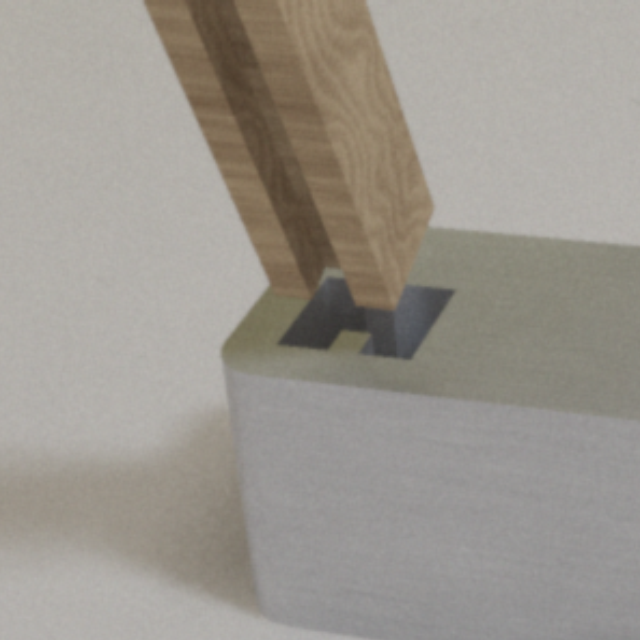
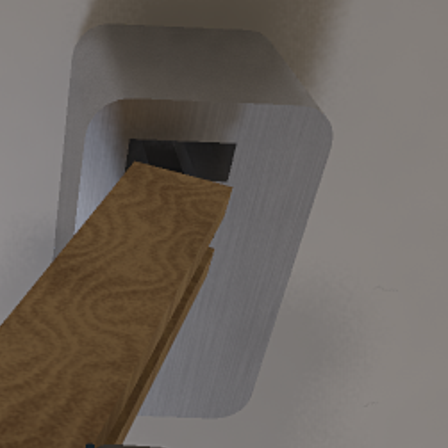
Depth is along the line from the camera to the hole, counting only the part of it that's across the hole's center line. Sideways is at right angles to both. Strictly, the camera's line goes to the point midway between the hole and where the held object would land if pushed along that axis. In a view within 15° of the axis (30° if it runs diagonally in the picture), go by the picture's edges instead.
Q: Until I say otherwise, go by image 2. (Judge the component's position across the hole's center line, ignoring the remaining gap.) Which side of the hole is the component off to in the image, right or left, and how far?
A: Left, 1.6 mm

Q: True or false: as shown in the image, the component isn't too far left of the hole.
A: False

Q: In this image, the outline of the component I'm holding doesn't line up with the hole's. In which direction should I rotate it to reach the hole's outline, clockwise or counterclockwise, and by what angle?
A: Counterclockwise, 2°.

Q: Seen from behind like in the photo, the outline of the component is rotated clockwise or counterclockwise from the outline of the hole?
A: clockwise

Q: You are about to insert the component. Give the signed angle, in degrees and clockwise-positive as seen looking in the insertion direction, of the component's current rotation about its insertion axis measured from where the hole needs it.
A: +2°

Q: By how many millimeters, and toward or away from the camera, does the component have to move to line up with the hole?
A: 0.8 mm away from the camera.

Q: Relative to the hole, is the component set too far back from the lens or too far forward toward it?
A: Too far forward toward the lens, 0.8 mm.

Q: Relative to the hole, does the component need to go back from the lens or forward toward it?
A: Back from the lens, 0.8 mm.

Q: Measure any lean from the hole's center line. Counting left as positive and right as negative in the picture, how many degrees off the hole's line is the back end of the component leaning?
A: 21°

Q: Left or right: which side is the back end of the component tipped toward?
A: Left

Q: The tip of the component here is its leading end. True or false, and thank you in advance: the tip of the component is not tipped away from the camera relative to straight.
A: False
